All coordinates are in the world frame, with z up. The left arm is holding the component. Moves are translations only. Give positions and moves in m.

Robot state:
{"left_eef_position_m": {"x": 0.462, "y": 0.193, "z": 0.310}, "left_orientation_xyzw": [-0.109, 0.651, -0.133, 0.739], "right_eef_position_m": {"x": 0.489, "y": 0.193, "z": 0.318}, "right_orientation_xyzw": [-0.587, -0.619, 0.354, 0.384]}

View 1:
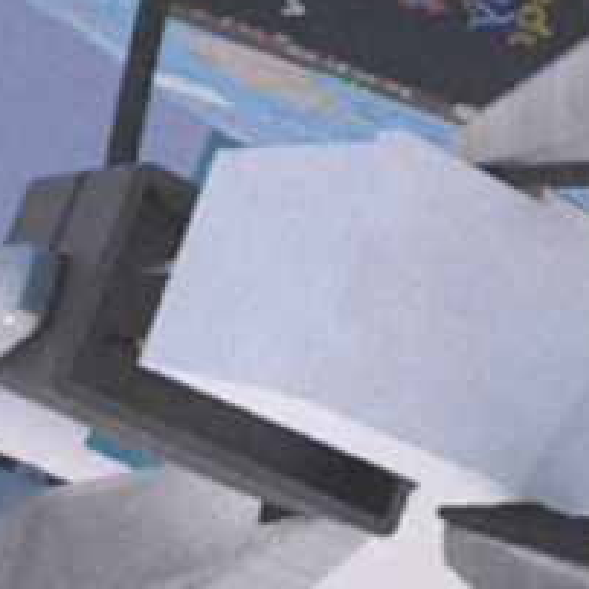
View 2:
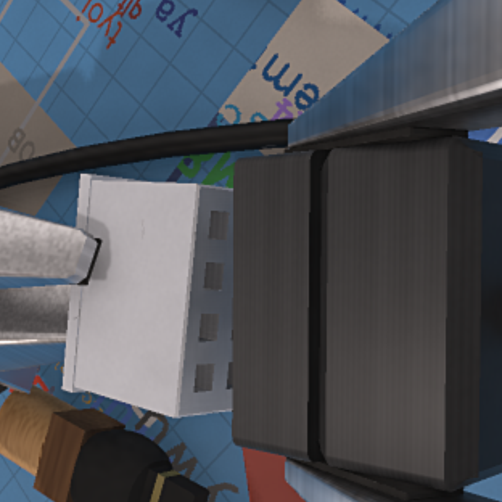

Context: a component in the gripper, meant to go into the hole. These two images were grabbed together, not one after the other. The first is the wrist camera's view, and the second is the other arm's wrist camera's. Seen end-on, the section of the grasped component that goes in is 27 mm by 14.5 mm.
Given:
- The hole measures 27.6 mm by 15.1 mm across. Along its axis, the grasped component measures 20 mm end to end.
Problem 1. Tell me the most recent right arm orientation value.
[-0.587, -0.619, 0.354, 0.384]
